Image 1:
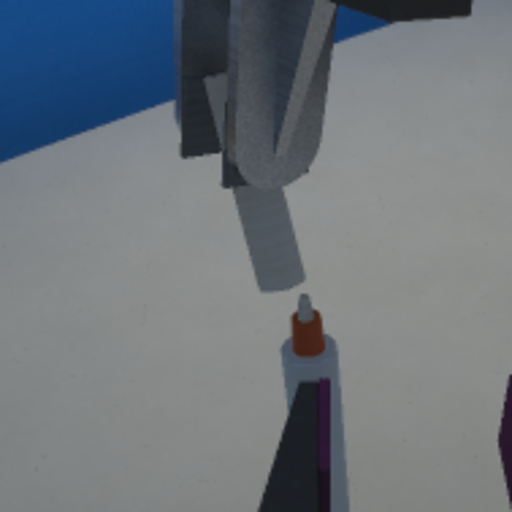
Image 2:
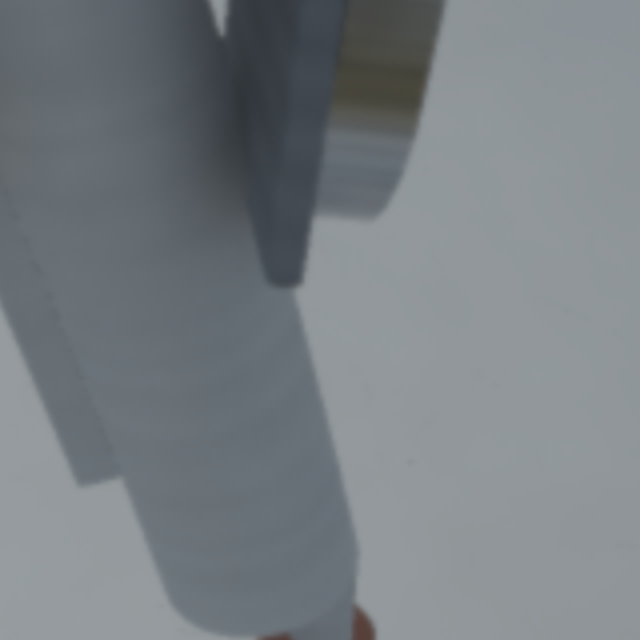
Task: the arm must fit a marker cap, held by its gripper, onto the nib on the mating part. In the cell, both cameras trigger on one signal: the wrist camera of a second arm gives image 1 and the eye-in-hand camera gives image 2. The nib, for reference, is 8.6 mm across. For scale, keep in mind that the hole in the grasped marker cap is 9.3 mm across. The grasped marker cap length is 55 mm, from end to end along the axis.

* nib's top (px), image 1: (304, 296)
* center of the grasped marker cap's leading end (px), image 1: (282, 284)
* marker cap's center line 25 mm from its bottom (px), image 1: (257, 189)
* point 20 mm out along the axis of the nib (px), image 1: (297, 228)
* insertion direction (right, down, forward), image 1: [0.07, 0.90, 0.44]
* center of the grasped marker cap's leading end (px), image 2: (261, 567)
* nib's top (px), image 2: (337, 565)
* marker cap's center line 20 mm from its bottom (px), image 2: (181, 317)
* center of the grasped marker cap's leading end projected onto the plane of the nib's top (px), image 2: (256, 590)
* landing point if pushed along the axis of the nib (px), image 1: (283, 291)
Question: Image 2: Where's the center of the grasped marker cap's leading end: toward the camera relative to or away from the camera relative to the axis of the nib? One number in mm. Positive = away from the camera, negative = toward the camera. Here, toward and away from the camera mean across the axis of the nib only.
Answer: -3.9
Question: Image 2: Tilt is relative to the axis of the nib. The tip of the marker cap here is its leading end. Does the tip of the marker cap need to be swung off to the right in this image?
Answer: No.
